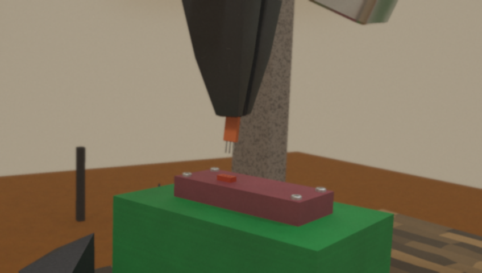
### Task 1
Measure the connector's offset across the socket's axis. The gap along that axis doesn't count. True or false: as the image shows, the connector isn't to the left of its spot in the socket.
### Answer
True
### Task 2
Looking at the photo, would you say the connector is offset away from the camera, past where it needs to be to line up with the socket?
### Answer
Yes
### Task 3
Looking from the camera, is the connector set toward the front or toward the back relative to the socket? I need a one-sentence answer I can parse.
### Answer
It is set toward the back.
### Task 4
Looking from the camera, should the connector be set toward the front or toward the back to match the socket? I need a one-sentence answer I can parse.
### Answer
It should be set toward the front.
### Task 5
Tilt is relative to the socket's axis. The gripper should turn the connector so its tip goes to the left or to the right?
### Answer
So the tip goes to the right.
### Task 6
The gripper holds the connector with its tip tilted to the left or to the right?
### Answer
The tip is tilted to the left.
